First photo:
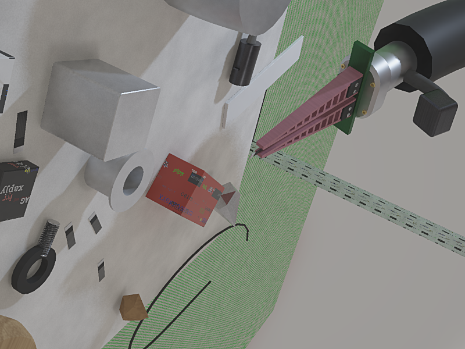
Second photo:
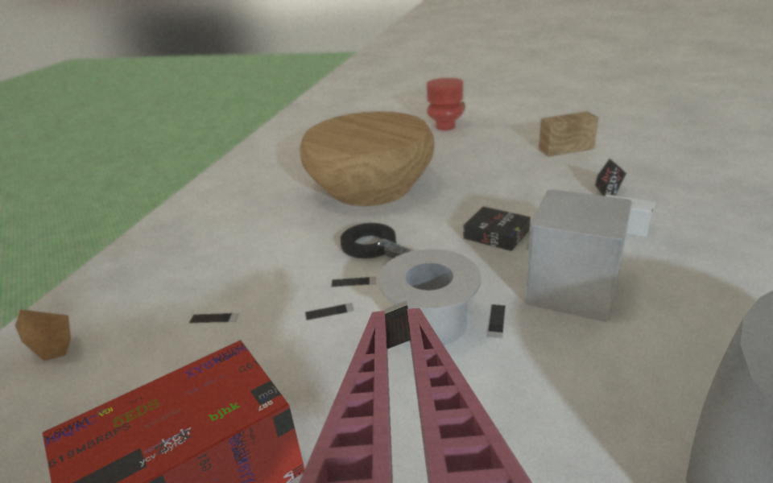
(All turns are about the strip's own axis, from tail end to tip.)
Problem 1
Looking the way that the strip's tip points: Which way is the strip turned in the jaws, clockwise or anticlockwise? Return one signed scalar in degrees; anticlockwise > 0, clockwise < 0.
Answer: 18
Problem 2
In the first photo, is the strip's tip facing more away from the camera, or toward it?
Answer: Toward
